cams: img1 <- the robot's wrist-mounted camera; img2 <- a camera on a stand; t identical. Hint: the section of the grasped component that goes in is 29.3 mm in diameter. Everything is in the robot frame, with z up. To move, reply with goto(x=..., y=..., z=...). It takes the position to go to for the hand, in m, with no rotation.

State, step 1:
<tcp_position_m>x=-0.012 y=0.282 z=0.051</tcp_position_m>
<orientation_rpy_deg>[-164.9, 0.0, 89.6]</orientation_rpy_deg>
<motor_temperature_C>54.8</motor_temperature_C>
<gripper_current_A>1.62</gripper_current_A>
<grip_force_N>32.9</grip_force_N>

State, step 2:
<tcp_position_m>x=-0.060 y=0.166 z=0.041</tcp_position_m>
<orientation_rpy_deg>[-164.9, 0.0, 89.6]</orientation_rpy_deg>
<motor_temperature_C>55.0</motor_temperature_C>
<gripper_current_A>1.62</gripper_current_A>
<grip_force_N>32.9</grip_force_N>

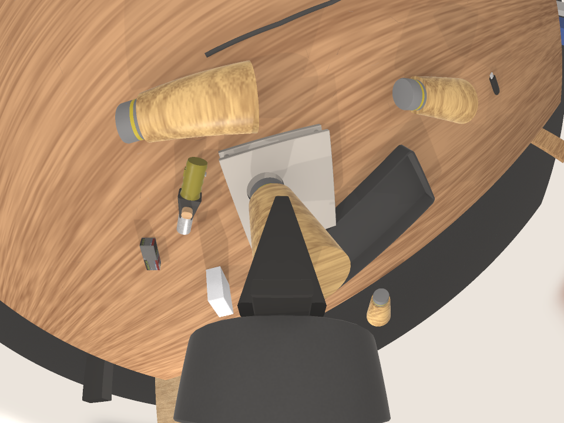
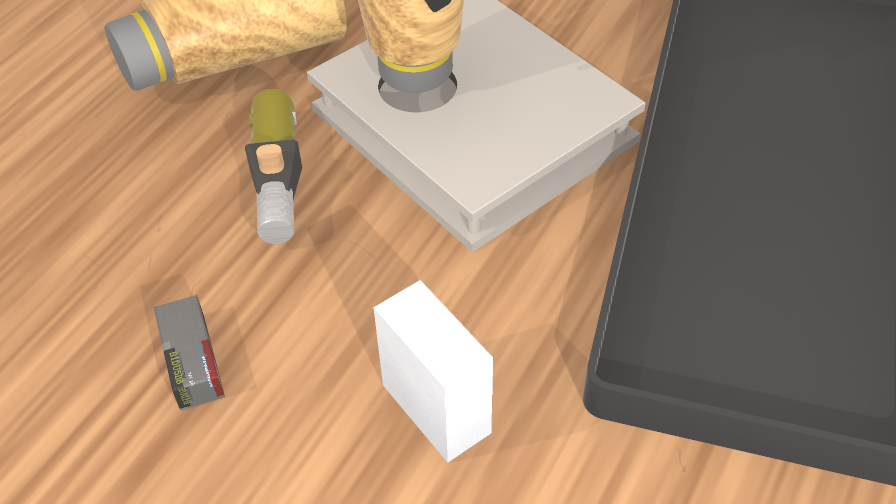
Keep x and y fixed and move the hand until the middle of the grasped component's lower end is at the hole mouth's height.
goto(x=-0.060, y=0.166, z=0.033)
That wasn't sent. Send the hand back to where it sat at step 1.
goto(x=-0.012, y=0.282, z=0.051)
